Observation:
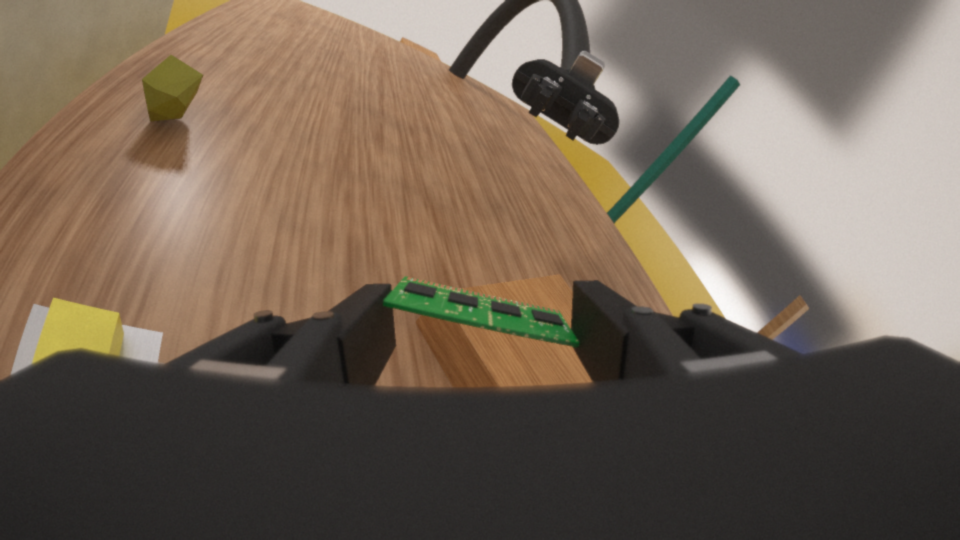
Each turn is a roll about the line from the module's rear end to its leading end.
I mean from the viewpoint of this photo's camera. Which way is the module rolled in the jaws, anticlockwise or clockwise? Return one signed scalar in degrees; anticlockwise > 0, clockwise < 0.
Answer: -14
